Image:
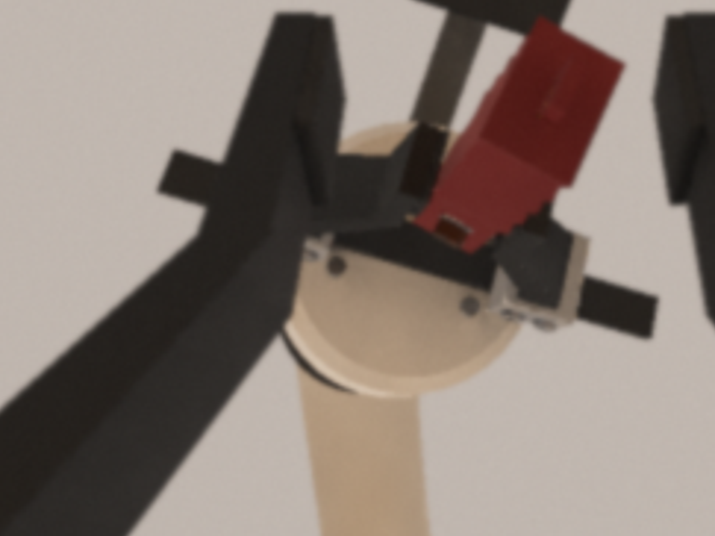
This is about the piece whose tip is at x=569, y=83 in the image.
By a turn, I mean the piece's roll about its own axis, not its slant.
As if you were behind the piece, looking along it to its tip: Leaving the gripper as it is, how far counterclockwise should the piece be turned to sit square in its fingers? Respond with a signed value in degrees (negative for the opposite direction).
-11

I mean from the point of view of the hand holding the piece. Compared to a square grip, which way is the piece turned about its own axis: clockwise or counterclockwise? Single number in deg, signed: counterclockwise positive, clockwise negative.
11
